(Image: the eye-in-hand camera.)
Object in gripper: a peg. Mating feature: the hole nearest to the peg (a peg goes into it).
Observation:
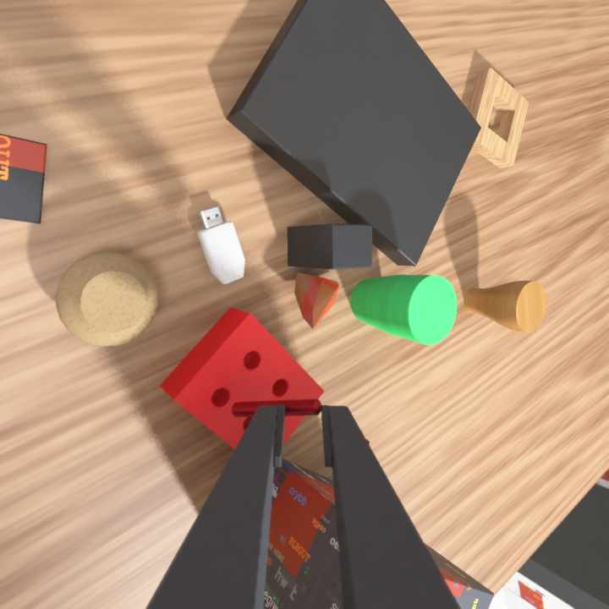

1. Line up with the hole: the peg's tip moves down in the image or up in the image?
up
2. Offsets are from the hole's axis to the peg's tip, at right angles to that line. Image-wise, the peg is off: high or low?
Low
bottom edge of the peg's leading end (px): (235, 414)
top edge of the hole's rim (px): (221, 388)
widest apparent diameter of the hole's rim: 20 px
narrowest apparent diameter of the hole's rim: 17 px
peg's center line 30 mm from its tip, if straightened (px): (275, 439)
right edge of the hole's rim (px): (230, 396)
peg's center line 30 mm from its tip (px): (310, 407)
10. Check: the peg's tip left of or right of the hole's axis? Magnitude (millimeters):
right, 1.5 mm
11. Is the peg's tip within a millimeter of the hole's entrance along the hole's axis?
no
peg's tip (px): (234, 409)
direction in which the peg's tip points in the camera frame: [-0.90, 0.13, 0.42]
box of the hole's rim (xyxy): [212, 388, 230, 407]
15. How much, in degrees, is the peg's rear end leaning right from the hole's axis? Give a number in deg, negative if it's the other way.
32.7
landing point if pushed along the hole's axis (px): (225, 403)
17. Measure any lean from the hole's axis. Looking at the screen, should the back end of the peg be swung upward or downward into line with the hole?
downward
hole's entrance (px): (221, 398)
